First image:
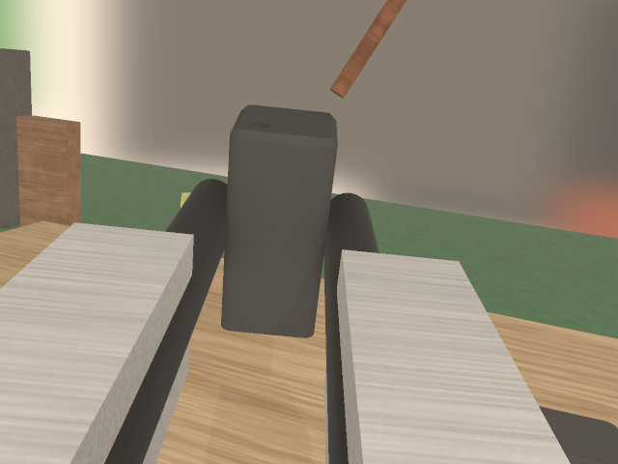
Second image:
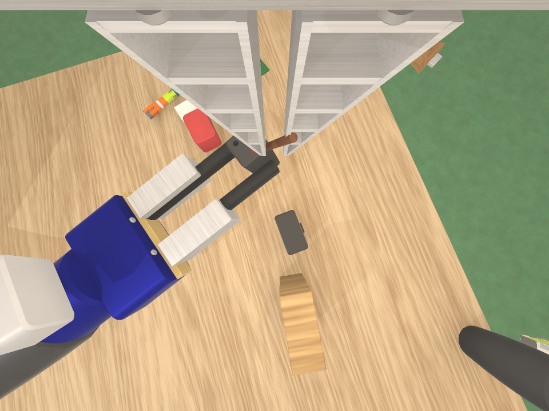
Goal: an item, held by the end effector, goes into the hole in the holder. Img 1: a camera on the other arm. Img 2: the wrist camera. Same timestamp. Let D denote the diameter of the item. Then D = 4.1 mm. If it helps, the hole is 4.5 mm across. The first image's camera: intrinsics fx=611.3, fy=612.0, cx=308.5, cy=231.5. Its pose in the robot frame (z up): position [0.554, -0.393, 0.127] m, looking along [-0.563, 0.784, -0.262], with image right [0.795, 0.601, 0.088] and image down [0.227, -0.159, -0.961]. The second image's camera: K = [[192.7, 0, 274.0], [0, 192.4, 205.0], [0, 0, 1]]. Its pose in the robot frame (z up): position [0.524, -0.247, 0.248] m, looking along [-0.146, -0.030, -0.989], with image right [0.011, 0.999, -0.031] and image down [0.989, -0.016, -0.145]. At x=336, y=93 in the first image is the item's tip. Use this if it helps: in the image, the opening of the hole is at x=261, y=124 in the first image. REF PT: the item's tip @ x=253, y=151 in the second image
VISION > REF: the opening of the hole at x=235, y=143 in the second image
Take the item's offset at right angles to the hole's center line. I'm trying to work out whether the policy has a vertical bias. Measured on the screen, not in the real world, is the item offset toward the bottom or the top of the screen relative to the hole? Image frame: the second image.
Bottom
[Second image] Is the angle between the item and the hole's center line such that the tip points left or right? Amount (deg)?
Left, 31 degrees
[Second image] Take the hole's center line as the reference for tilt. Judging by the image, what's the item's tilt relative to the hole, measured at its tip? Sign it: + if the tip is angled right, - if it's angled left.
-31°
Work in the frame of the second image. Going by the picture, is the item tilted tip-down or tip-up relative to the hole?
tip-up
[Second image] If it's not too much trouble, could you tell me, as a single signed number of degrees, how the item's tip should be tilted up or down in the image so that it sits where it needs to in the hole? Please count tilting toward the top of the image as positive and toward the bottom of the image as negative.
-10°
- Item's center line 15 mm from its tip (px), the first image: x=370, y=41
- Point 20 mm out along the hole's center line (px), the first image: x=267, y=39
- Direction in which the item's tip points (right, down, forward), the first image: [-0.55, 0.83, 0.09]
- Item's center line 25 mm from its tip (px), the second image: x=264, y=147
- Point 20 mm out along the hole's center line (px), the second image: x=224, y=133
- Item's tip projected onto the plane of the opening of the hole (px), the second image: x=256, y=154
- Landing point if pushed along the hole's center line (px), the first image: x=333, y=124
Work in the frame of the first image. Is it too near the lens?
No
